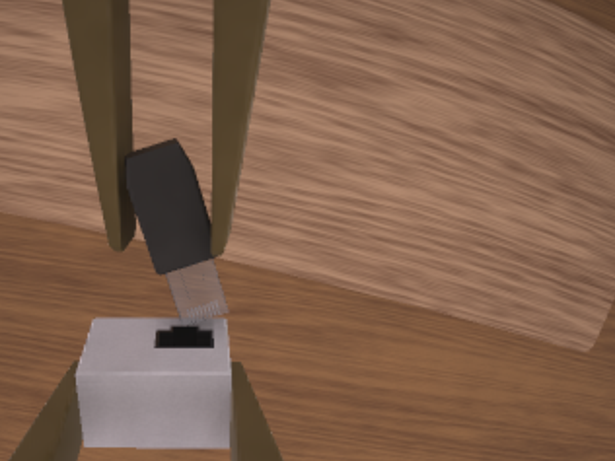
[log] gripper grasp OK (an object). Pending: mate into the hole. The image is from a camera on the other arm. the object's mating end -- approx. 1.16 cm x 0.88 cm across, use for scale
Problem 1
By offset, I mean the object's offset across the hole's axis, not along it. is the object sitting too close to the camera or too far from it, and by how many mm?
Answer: too far from the camera, 6.3 mm
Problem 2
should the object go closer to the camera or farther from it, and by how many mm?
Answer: closer to the camera, 6.3 mm
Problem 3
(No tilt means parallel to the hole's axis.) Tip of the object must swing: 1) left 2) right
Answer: 1
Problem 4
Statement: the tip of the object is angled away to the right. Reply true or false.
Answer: true
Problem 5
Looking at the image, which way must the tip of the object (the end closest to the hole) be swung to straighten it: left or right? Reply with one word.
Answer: left
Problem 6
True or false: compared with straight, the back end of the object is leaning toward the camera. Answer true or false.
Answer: false
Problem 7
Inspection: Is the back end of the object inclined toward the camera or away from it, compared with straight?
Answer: The back end is inclined 2.7° away from the camera.
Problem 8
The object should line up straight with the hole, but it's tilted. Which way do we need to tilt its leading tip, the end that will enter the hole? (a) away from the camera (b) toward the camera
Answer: a
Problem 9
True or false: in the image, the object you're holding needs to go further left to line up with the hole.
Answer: True
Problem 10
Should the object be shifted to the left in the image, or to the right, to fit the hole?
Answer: It should be shifted to the left.
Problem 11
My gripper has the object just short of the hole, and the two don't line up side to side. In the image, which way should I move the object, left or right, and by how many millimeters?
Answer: Left, 4.9 mm
